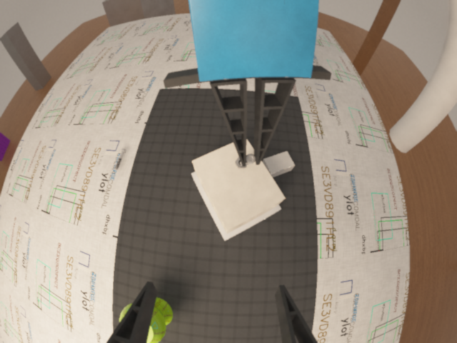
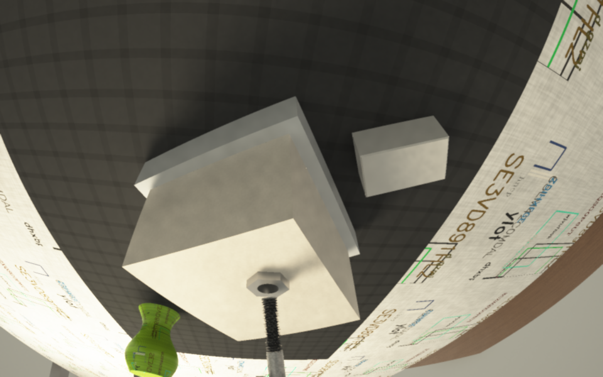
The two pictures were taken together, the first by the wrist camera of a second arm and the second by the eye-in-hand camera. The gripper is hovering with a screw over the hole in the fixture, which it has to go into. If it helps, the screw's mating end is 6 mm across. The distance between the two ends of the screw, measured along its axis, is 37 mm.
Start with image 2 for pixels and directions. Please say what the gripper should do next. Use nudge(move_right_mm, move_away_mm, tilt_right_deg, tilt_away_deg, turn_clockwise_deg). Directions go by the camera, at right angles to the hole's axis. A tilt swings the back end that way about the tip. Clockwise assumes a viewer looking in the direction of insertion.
nudge(-0.4, -2.3, -5, -20, 0)
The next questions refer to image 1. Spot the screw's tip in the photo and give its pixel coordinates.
(242, 163)
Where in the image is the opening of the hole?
(241, 162)
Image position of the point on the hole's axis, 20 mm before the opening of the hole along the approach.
(243, 153)
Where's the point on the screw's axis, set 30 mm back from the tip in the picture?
(248, 159)
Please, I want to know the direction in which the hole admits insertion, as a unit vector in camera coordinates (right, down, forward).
[-0.02, 0.40, 0.91]
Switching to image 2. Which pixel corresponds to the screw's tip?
(269, 297)
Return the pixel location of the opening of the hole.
(267, 288)
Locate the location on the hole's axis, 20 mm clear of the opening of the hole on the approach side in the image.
(268, 342)
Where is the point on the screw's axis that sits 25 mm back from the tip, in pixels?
(276, 366)
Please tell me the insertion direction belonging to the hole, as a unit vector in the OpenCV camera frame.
[-0.06, -0.69, 0.73]
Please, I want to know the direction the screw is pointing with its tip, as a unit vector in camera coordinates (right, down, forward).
[-0.11, -0.90, 0.43]
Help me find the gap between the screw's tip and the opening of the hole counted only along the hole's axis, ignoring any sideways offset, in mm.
2.5 mm
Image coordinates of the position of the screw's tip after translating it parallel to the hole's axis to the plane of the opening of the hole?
(269, 291)
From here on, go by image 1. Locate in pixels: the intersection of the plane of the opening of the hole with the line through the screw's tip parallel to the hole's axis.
(242, 164)
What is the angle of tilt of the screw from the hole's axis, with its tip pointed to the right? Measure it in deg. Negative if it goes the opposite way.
-9
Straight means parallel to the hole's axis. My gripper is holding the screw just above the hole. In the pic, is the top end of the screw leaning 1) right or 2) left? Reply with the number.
1
